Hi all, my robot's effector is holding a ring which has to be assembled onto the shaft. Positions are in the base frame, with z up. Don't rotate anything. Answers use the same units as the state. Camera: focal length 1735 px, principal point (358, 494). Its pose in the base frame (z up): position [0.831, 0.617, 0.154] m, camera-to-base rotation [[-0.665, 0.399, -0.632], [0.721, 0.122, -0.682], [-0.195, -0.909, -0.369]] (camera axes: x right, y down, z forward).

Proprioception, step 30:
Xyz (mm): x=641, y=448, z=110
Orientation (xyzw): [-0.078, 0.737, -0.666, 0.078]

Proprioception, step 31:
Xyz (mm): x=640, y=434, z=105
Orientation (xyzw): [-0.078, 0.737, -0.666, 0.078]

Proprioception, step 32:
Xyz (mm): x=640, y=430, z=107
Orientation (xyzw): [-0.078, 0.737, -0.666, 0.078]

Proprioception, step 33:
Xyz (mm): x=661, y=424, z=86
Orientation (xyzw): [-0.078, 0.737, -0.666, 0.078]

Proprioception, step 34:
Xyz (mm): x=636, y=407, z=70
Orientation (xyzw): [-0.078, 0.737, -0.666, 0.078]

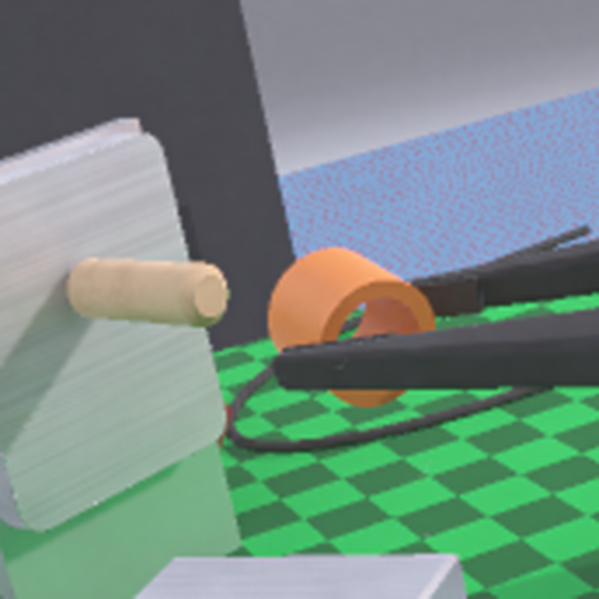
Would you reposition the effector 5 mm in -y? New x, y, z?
x=636, y=402, z=70
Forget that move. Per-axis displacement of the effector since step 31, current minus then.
x=-4, y=-27, z=-35
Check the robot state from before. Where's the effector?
x=636, y=407, z=70
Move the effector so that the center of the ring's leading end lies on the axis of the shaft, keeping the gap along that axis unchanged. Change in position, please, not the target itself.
x=-2, y=0, z=0
